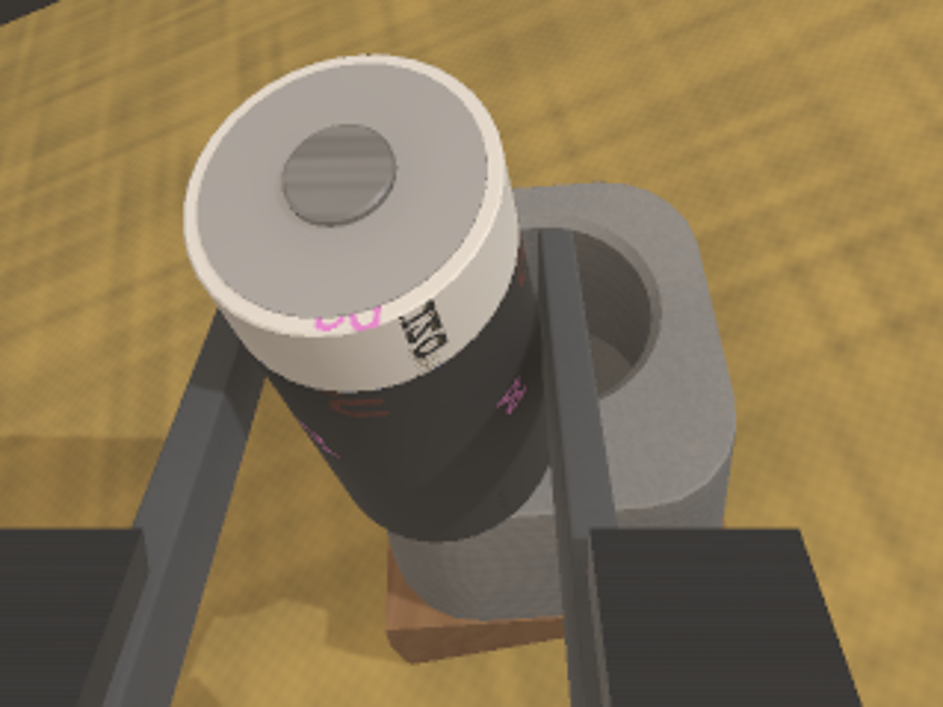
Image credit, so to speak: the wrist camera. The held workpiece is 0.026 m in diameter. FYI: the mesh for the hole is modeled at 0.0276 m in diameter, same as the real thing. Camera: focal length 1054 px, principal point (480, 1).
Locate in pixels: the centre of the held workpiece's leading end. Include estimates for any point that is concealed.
(445, 419)

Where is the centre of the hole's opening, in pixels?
(545, 304)

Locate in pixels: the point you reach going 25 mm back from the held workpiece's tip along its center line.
(402, 320)

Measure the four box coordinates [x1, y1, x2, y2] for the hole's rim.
[441, 221, 651, 401]

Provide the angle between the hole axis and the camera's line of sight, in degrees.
35

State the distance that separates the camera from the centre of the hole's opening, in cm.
14.4 cm

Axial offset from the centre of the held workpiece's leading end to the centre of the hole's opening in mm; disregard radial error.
6.1 mm

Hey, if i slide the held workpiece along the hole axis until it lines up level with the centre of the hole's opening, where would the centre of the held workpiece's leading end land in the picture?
(450, 447)

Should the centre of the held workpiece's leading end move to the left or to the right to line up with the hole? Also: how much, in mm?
13.7 mm right

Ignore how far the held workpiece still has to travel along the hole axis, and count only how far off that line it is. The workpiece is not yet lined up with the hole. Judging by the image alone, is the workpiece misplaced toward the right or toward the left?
Toward the left

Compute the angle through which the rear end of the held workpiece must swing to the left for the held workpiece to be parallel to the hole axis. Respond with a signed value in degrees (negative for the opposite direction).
-5

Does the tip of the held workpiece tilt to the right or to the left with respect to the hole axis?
Right

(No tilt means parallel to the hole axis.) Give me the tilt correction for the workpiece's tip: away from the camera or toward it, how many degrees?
Toward the camera, 8°

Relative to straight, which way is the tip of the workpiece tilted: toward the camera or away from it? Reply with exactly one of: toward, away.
away

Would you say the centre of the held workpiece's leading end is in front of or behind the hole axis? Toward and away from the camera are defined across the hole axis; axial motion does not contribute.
In front

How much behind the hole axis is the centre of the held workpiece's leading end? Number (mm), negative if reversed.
-17.9
